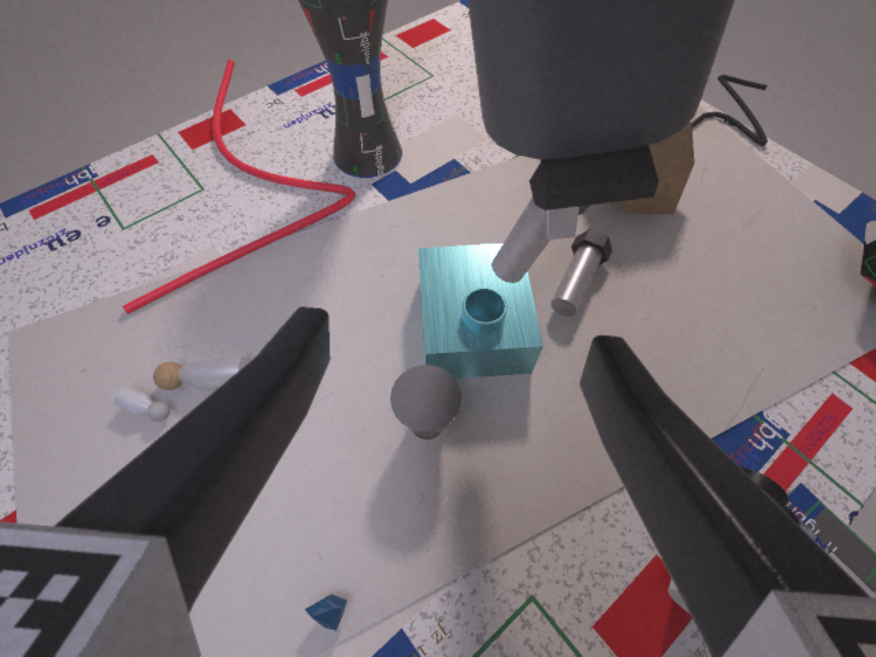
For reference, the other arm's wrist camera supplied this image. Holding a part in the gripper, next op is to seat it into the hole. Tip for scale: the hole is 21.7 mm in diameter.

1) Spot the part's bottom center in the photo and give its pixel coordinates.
(507, 268)
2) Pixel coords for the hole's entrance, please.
(484, 305)
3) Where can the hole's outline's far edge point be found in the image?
(488, 289)
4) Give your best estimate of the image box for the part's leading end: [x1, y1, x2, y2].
[491, 255, 523, 283]
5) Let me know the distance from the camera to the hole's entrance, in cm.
26.3 cm
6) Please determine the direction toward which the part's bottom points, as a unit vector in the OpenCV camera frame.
[-0.29, 0.50, 0.81]
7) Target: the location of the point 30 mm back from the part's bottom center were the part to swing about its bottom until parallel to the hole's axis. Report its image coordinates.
(516, 227)
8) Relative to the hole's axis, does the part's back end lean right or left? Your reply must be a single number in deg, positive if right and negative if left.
16
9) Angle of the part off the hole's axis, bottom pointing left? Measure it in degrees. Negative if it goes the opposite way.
16
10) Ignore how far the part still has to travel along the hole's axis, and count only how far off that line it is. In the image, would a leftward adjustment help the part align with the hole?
Yes
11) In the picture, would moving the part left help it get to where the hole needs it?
Yes
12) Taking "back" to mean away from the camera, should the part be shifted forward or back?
forward
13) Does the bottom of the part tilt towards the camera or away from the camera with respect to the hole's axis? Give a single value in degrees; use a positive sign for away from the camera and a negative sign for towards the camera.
-5
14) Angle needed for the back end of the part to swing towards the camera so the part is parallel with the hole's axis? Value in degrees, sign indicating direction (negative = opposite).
5
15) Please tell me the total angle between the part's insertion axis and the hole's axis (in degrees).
17°
